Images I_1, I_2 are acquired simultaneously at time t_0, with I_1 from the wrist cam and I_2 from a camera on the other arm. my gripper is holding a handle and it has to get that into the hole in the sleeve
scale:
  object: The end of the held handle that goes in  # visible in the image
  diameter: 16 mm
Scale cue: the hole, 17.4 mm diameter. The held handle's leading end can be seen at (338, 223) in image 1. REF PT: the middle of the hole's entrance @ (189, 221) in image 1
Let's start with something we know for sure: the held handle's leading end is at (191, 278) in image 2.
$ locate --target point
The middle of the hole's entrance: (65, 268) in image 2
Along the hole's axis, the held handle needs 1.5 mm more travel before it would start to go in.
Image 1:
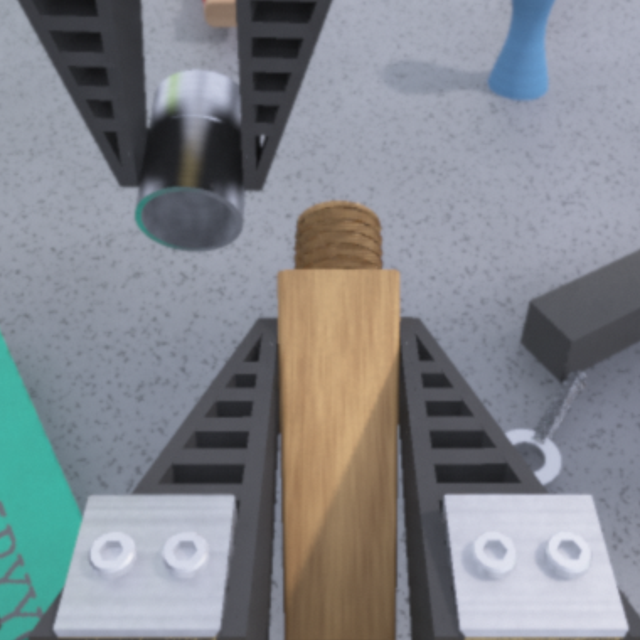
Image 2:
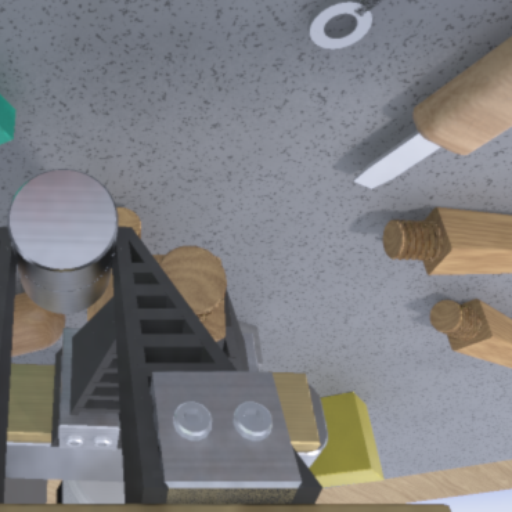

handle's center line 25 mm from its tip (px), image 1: (338, 348)
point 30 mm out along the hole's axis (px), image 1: (171, 367)
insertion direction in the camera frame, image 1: [0.00, -0.83, 0.56]
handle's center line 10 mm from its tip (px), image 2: (184, 289)
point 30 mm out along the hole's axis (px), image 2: (67, 304)
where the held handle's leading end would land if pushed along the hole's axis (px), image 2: (192, 276)
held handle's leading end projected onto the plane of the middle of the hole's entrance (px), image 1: (338, 217)
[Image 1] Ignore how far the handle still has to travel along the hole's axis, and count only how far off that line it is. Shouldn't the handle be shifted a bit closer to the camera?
No
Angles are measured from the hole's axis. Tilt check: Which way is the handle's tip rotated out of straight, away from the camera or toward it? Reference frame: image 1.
The tip is rotated 2° toward the camera.
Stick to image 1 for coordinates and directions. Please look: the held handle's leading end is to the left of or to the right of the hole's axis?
right
